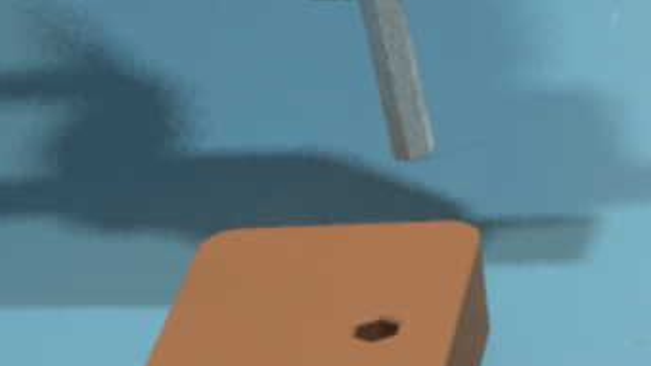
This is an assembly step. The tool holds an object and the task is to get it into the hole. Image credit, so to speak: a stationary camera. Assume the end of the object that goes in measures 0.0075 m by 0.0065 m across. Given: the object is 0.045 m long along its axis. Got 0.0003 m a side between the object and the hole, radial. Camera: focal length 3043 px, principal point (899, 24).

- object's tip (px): (414, 154)
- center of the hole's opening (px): (375, 328)
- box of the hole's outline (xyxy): [352, 316, 398, 340]
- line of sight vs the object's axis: 69.8°
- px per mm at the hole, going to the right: 6.3
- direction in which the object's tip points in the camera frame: [0.15, 0.93, 0.33]
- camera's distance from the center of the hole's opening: 50.0 cm
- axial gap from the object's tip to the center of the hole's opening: 10 mm
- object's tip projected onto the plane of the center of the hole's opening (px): (420, 203)

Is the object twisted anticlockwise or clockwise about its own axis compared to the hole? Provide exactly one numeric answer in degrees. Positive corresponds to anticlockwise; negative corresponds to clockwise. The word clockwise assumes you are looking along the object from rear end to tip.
-2.0

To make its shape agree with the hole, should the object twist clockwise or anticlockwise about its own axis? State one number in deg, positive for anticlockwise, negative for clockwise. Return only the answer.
+2.0

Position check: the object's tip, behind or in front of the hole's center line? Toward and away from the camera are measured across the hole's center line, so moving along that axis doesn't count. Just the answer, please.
behind

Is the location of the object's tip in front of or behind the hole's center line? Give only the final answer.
behind

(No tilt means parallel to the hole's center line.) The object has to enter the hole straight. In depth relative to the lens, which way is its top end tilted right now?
Away from the lens

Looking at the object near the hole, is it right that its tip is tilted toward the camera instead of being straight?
Yes
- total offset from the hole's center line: 45 mm
